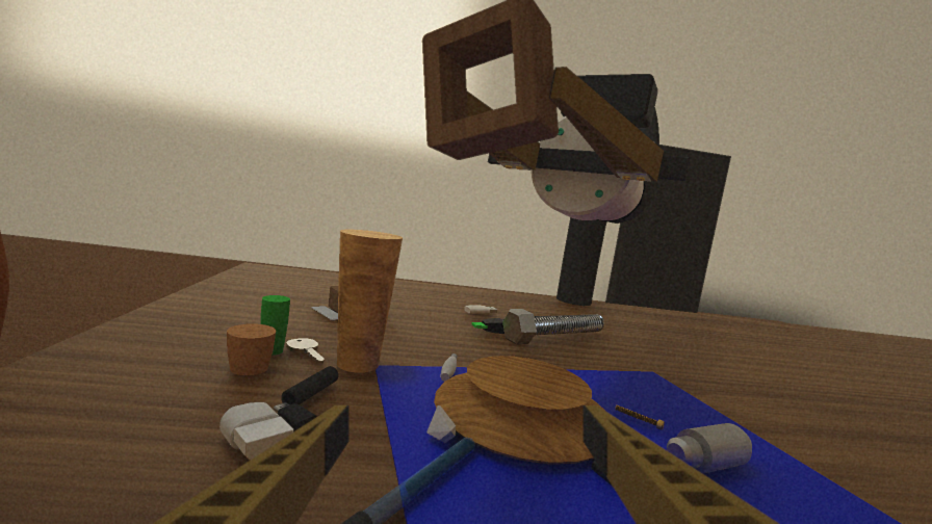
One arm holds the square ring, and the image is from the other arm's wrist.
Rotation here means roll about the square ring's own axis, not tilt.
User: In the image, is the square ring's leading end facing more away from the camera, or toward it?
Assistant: Toward
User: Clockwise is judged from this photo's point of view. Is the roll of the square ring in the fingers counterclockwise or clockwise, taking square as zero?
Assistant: Counterclockwise
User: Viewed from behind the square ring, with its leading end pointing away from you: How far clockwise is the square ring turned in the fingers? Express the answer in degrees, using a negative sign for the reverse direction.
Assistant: 16
